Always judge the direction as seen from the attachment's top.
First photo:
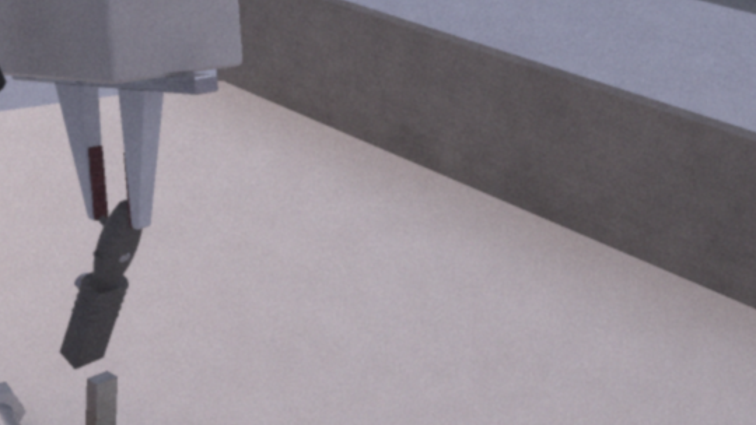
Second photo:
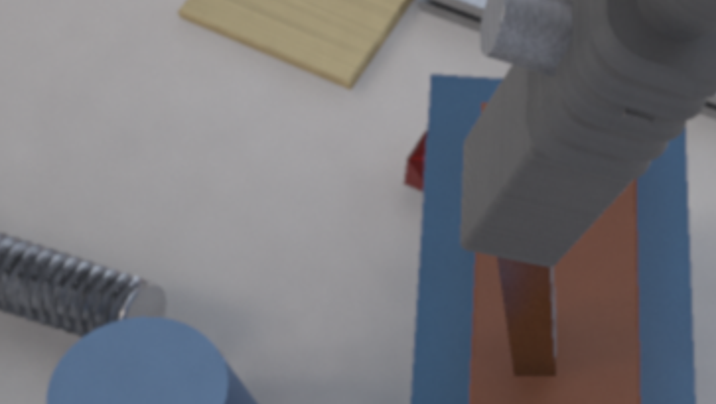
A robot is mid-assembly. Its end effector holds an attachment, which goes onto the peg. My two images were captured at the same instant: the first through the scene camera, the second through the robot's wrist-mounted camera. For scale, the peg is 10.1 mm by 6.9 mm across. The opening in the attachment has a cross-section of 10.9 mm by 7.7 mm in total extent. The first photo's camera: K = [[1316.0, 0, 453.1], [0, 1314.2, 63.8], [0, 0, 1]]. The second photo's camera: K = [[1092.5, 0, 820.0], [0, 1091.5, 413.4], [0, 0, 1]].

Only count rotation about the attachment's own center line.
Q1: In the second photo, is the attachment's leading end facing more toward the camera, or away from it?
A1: away
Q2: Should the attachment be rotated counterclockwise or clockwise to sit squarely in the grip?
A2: clockwise
